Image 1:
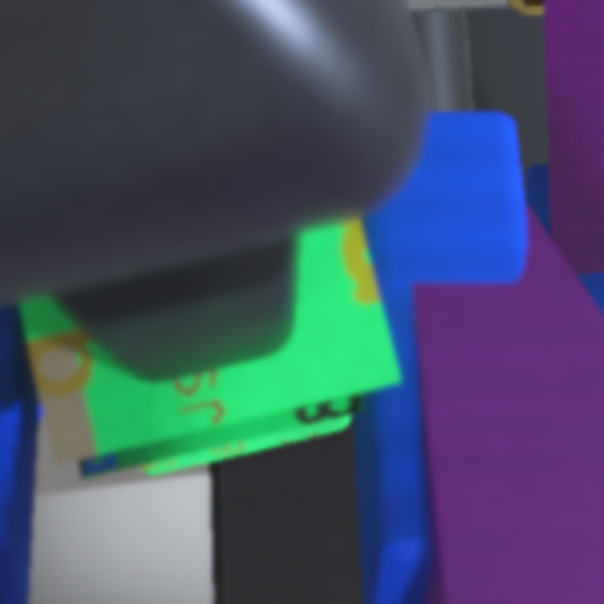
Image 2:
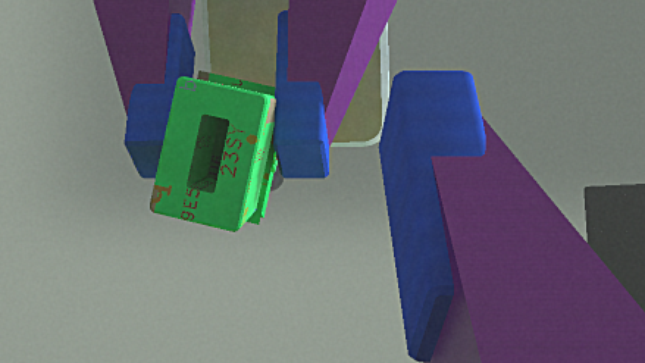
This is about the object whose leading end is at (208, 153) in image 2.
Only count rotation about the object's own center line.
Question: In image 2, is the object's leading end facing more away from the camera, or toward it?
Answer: Toward

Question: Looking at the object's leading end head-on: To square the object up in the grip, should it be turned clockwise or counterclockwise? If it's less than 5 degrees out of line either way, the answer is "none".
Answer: Counterclockwise
